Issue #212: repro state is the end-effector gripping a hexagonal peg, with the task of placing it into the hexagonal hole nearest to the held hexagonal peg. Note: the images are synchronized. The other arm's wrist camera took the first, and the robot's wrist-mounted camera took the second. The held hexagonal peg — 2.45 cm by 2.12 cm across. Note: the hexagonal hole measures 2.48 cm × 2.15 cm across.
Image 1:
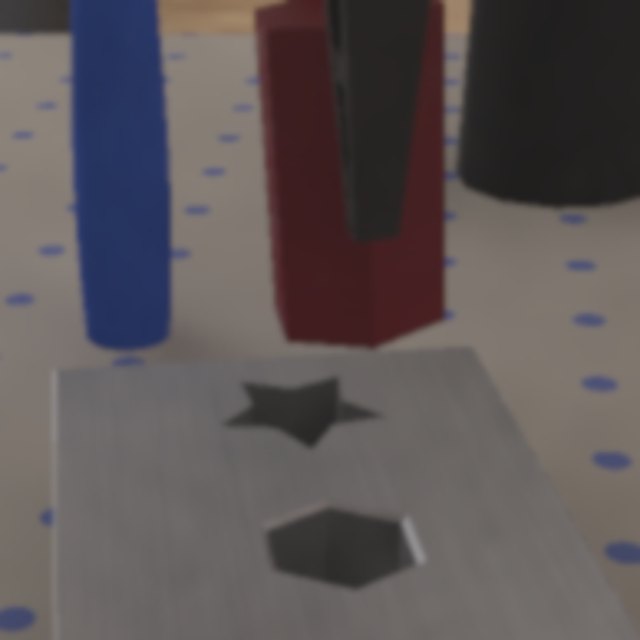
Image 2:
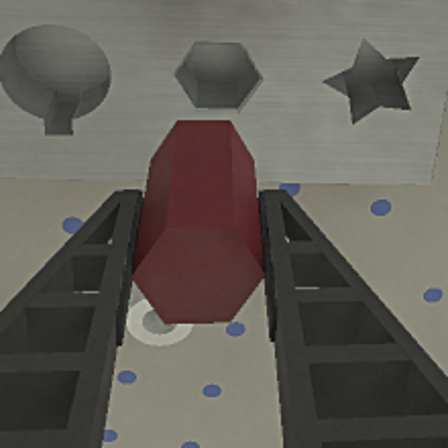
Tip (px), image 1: (357, 314)
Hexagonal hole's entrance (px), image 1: (340, 542)
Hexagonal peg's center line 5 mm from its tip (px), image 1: (356, 279)
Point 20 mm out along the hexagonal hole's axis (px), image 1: (347, 424)
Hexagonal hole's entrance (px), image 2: (217, 78)
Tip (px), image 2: (202, 159)
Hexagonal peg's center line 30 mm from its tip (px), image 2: (200, 243)
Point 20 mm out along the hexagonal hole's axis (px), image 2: (215, 117)
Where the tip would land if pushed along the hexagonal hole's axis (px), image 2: (208, 78)
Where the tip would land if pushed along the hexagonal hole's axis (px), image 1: (343, 550)
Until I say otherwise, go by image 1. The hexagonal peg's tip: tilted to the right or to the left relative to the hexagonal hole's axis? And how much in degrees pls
Right, 5°
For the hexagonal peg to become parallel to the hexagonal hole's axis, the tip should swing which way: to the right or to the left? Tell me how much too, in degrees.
Left, 5°
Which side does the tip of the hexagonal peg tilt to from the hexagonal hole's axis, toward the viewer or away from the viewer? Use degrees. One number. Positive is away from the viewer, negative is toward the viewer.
-1
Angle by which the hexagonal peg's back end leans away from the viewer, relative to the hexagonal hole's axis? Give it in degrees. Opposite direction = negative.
1
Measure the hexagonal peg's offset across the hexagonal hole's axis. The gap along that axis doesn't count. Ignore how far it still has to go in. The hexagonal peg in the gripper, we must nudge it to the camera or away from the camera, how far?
Away from the camera, 2.5 mm.
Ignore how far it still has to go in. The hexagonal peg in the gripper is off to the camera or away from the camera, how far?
To the camera, 2.5 mm.
